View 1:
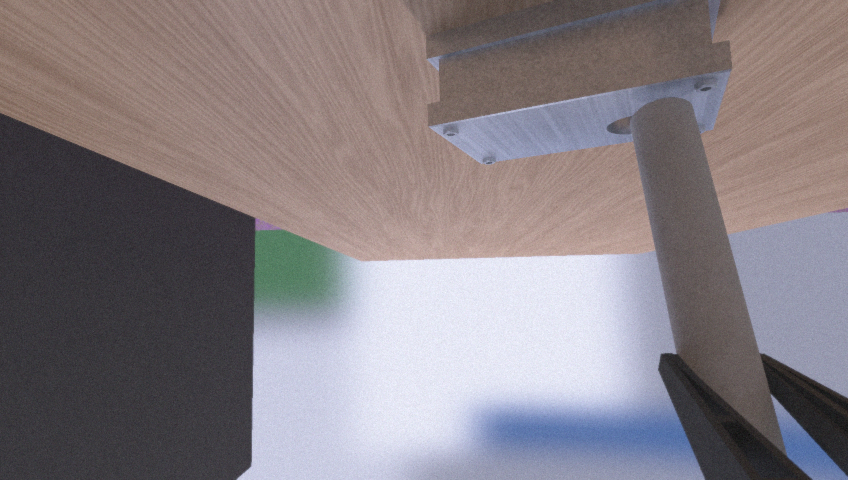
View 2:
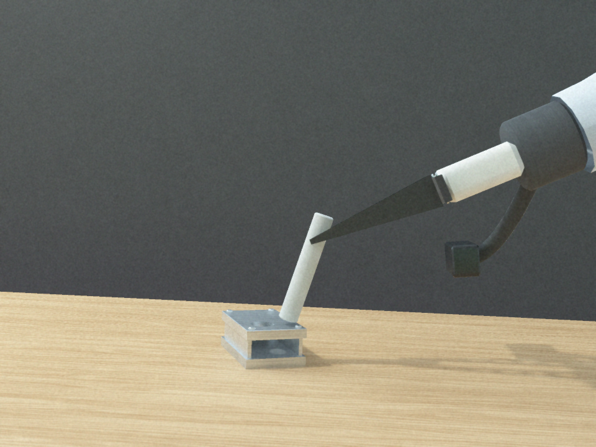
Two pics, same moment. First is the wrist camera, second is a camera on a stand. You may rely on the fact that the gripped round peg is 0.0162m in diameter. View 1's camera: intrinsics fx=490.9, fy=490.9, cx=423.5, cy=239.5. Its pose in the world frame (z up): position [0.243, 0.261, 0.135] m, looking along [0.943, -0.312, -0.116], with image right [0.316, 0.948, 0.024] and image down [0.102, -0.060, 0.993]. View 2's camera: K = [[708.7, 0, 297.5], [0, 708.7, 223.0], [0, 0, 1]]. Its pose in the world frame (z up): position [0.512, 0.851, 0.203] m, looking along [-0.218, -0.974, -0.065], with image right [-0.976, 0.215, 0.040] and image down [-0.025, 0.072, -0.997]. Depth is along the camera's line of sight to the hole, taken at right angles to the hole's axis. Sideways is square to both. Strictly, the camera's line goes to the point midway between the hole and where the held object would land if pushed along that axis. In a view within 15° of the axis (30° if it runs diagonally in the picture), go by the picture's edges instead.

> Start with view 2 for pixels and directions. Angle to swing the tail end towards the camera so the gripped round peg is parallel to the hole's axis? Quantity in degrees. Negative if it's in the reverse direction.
-1
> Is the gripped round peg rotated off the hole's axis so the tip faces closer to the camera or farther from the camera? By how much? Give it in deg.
Farther, 1°
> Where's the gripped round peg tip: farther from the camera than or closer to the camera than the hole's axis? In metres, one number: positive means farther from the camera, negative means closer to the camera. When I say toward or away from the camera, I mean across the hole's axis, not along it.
0.001
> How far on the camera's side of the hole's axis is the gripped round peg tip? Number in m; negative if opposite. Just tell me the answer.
-0.001
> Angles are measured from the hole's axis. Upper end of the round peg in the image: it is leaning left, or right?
right
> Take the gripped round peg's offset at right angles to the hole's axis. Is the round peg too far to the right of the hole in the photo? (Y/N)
Y
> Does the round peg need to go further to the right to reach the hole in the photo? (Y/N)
N
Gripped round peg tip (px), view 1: (660, 113)
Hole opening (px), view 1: (638, 124)
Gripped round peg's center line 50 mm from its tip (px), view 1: (700, 283)
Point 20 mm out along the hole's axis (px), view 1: (643, 185)
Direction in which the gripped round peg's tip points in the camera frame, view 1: [0.00, -0.92, 0.40]
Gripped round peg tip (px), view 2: (287, 319)
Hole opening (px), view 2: (262, 324)
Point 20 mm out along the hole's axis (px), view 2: (263, 300)
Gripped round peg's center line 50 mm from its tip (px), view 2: (307, 262)
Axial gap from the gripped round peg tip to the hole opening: 0.004 m
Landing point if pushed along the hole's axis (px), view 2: (287, 324)
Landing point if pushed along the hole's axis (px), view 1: (658, 98)
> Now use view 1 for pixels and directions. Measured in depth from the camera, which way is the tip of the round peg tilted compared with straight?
Away from the camera
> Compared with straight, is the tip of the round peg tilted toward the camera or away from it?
The tip is tilted 16° away from the camera.
